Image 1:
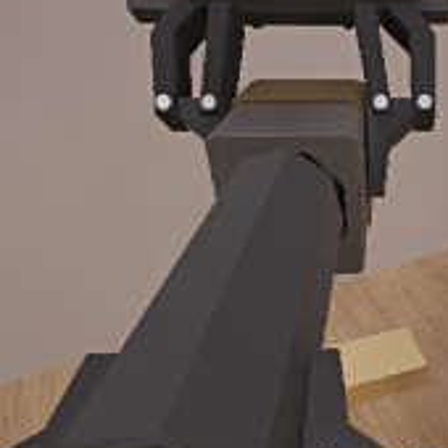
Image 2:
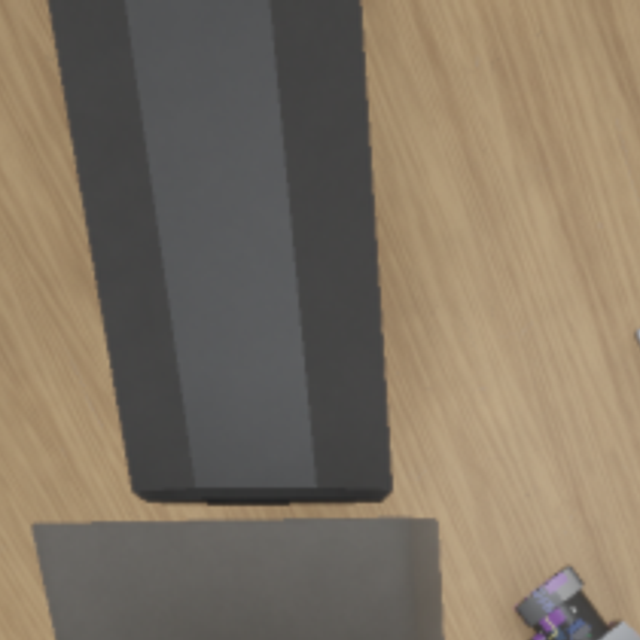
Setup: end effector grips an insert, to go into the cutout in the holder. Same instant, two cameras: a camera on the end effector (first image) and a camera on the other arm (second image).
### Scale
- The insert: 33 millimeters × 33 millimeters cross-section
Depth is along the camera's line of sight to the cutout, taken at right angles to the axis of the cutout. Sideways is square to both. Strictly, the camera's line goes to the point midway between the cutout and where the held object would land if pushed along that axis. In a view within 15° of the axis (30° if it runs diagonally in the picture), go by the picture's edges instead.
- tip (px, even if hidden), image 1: (285, 206)
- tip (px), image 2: (274, 502)
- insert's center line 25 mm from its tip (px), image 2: (251, 302)
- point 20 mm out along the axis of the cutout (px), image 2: (257, 369)
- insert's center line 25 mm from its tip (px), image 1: (272, 239)

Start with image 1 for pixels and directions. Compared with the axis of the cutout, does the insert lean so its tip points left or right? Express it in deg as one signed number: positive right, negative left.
0.0
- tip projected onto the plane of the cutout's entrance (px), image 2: (276, 520)
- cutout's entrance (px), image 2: (274, 520)
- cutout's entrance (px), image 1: (290, 210)
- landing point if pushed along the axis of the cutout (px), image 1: (286, 203)

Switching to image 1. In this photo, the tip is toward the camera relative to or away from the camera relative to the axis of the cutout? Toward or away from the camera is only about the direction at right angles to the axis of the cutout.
toward

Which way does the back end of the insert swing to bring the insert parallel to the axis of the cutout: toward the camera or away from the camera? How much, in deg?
0.0 deg
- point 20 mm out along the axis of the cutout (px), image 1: (281, 236)
